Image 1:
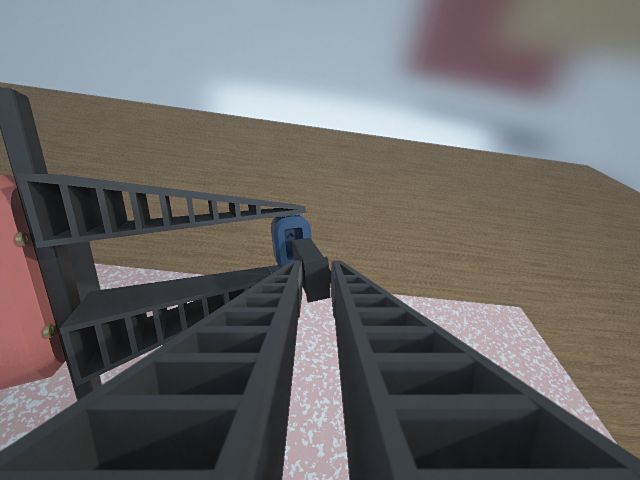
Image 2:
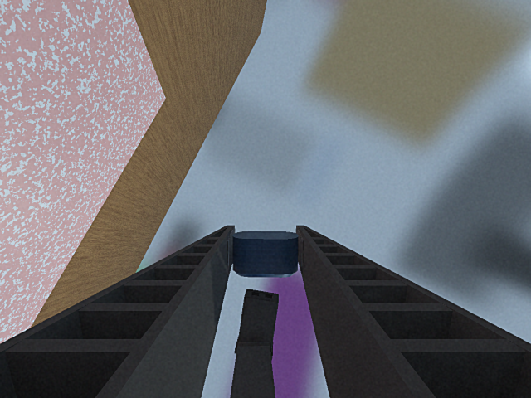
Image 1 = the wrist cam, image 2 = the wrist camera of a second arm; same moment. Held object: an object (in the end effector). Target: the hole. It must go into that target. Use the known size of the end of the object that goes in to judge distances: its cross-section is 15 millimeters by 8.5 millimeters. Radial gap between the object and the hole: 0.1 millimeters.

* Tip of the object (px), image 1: [302, 254]
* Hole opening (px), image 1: [294, 243]
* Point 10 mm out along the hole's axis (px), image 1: [298, 248]
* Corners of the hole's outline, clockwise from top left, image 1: [283, 229], [302, 227], [304, 257], [287, 260]
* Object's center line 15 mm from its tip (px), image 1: [310, 268]
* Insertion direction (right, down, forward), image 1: [-0.26, -0.21, 0.94]
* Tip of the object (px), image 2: [262, 294]
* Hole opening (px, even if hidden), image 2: [267, 271]
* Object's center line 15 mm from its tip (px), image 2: [257, 327]
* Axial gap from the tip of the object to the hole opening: 11 mm
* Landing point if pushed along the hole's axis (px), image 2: [262, 270]
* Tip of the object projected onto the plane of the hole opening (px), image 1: [298, 248]
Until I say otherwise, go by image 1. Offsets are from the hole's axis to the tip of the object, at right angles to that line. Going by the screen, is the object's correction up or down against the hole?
The correction is up on the screen.
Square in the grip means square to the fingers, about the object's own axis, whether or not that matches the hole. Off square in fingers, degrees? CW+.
-4°
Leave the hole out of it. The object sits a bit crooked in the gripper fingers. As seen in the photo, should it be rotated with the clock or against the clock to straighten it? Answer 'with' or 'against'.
with
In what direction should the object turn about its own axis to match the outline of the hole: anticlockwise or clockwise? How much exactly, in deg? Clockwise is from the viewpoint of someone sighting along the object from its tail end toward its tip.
2 degrees clockwise
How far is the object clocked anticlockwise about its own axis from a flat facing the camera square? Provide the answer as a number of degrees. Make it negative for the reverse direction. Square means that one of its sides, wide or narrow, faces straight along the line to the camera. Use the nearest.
-22
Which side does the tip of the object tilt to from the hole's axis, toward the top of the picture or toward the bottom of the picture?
Up
